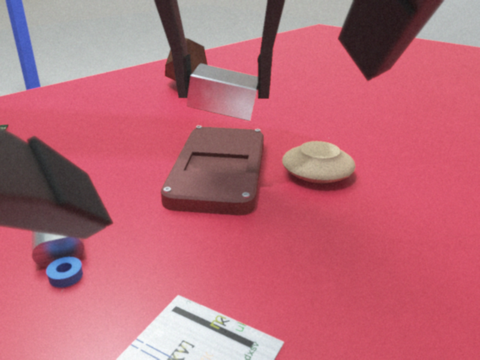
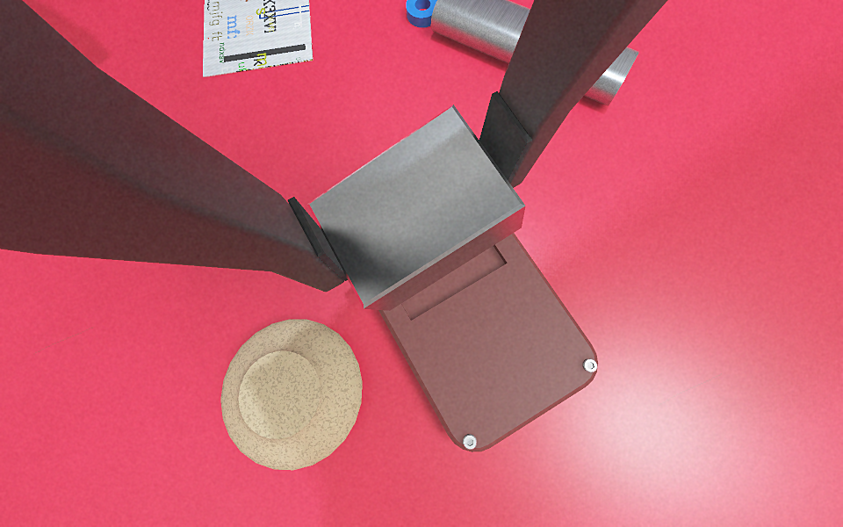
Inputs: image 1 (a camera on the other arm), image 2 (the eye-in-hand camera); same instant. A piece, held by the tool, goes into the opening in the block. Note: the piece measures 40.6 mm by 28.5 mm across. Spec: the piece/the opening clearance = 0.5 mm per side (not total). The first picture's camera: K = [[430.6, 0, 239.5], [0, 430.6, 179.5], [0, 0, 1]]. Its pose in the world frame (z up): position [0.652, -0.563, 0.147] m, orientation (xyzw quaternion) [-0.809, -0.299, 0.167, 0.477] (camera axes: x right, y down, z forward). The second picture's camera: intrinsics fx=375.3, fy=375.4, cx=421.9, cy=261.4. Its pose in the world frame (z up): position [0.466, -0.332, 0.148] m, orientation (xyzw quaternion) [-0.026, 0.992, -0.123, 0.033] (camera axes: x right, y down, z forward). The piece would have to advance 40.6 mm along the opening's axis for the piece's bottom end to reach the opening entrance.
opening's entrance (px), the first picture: [217, 162]
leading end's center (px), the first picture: [221, 106]
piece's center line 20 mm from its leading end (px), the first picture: [226, 77]
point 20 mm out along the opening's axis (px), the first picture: [217, 135]
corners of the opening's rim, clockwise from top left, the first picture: [192, 151], [249, 155], [245, 174], [183, 170]
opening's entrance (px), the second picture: [439, 258]
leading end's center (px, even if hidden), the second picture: [427, 226]
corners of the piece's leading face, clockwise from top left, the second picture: [346, 225], [462, 148], [517, 227], [391, 306]
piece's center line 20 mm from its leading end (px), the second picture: [409, 205]
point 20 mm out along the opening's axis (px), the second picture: [438, 242]
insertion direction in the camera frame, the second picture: [0.06, 0.25, 0.97]
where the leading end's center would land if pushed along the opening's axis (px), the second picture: [432, 262]
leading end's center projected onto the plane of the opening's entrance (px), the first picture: [221, 162]
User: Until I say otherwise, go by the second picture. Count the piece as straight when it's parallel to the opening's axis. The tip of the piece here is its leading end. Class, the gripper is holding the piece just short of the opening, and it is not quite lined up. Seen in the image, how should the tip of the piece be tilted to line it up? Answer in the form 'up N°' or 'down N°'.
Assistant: down 5°
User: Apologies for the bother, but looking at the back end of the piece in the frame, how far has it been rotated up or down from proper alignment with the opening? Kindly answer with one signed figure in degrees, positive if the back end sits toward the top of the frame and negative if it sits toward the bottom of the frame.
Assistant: -5°
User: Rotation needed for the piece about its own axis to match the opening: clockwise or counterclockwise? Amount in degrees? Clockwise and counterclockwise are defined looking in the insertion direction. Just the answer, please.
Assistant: 0°
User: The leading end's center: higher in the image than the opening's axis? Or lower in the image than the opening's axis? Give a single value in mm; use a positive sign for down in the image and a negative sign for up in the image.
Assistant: 1.7
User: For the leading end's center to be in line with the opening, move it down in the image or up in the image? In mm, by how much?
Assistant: up, 1.7 mm
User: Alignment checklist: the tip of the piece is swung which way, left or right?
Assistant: right
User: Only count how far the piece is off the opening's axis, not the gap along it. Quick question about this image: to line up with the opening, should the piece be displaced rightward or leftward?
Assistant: It should be displaced rightward.
